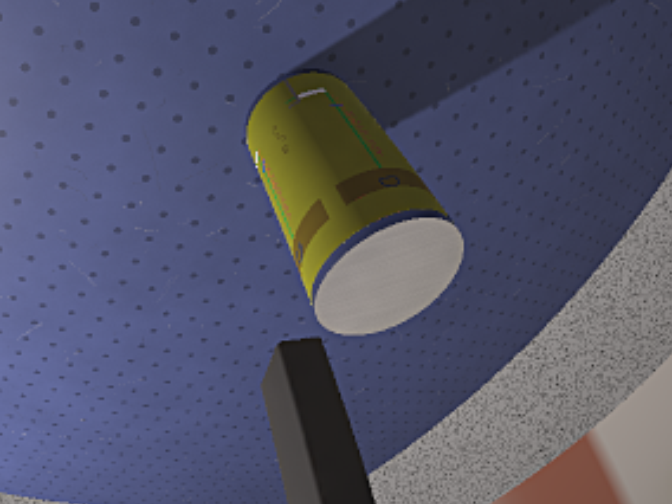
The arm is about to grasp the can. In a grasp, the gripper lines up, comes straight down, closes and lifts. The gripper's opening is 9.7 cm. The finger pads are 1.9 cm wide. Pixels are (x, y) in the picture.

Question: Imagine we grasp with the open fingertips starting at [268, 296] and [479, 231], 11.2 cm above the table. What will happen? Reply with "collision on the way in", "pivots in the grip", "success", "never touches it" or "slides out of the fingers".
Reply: success
